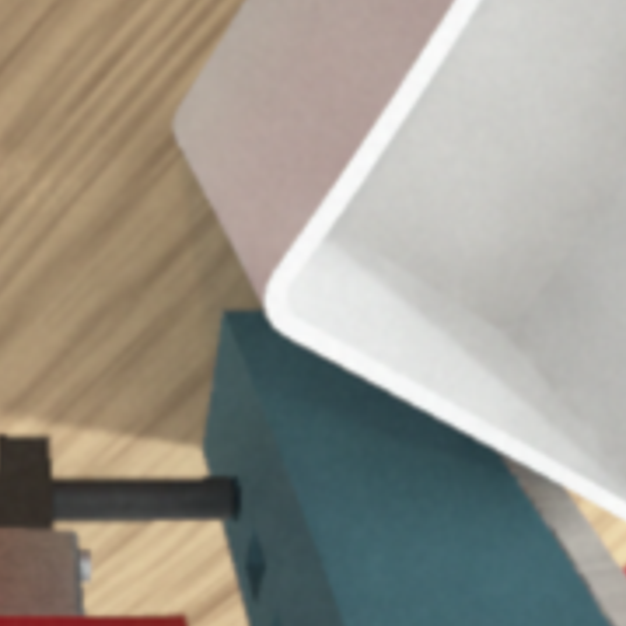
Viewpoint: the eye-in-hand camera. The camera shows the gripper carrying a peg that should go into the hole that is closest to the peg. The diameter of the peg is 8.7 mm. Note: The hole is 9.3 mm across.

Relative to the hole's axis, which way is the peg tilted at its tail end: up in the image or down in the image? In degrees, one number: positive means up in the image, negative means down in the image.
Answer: 0

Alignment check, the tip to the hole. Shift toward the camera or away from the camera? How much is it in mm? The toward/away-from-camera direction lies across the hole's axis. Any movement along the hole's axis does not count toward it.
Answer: Can't tell exactly from this view: somewhere between 2.0 mm toward and 10.0 mm away. A closer look or another angle would help.
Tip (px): (230, 497)
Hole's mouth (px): (235, 498)
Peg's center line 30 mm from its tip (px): (76, 499)
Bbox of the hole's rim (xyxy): [229, 475, 241, 522]
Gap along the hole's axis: 1.0 mm
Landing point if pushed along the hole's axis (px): (235, 497)
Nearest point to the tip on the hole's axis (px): (230, 498)
